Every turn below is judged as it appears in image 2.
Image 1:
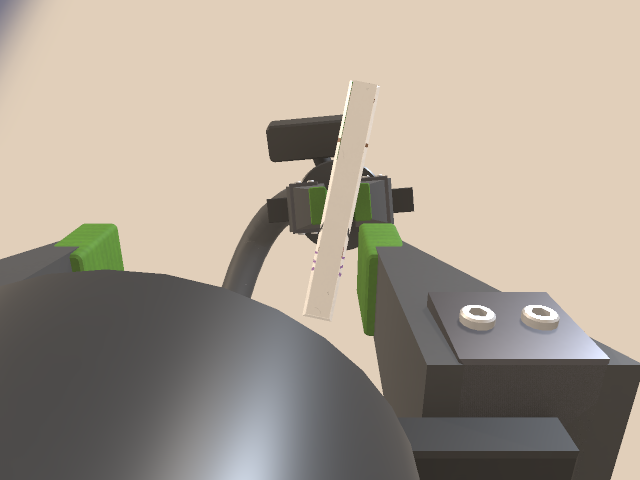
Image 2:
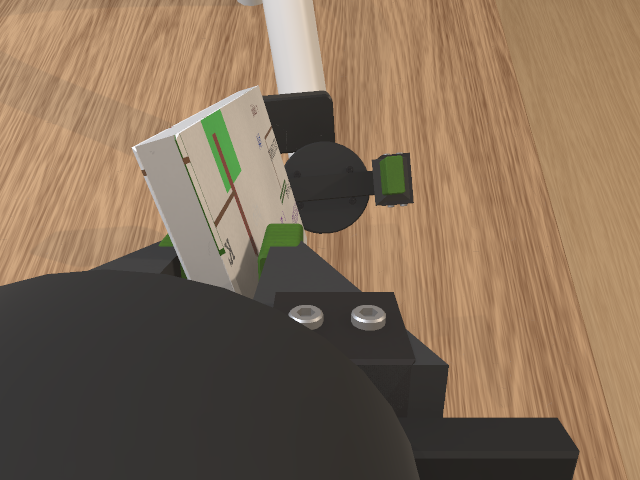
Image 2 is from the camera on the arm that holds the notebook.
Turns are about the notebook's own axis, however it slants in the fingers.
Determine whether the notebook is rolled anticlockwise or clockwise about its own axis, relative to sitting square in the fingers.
Anticlockwise
